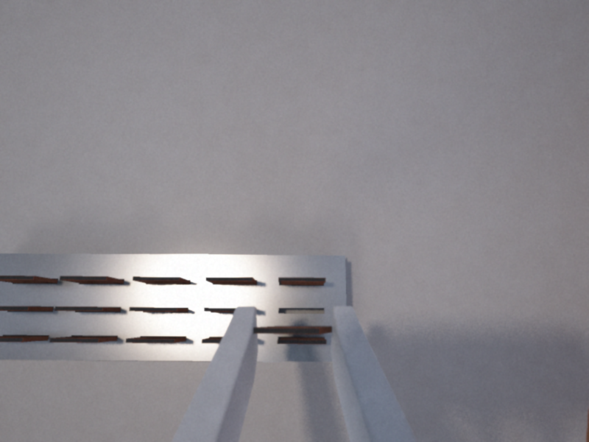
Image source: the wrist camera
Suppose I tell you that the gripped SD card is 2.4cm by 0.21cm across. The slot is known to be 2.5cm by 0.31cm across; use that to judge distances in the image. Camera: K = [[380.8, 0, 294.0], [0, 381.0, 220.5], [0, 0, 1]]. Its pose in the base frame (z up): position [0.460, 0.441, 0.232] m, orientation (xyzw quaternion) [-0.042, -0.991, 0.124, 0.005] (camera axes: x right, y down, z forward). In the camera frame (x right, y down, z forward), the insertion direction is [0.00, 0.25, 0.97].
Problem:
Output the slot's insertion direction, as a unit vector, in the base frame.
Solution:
[0.00, 0.00, -1.00]

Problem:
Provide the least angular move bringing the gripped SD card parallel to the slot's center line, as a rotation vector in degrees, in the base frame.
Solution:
[-2, -16, 0]

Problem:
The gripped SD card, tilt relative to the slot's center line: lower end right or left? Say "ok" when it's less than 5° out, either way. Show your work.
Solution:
Lower end at (308, 328)
30 mm back along its center line: (286, 330)
If it were straight, that would be at (312, 330)
The difference has a component of 25.2 px left
At about 2.95 px/mm, that's 25.2 / 2.95 = 8.5 mm
Its rear end leans asin(8.5 / 30) = 16° that way, so its lower end points right
Final answer: right

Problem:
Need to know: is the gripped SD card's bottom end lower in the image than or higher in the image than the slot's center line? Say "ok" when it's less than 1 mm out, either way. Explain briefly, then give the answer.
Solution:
Lower end at (308, 328), slot at (301, 310)
Gap along the axis ≈ 50.0 mm
Pushed straight in, it lands at (305, 326)
Its miss has a component of 15.3 px down in the image
Scale that way ≈ 1.9 px/mm
Offset = 15.3 / 1.9 = 8.1 mm
Final answer: lower

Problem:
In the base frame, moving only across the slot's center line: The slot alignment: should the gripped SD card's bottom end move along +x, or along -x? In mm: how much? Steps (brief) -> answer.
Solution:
Move right ≈ -2.2 mm, along [-1.00, 0.09, 0.00]
Move down in the image ≈ -8.0 mm, along [0.09, 1.00, 0.00]
x: -2.2 × -1.0 + -8.0 × 0.09 = 1.5 mm
Final answer: 1.5 mm +x

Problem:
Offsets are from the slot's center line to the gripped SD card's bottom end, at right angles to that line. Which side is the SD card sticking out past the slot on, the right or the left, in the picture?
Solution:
right

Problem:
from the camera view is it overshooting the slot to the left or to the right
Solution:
to the right
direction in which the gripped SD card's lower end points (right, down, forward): [0.28, 0.24, 0.93]
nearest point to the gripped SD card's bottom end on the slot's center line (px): (303, 308)
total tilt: 17°
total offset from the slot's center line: 8.3 mm
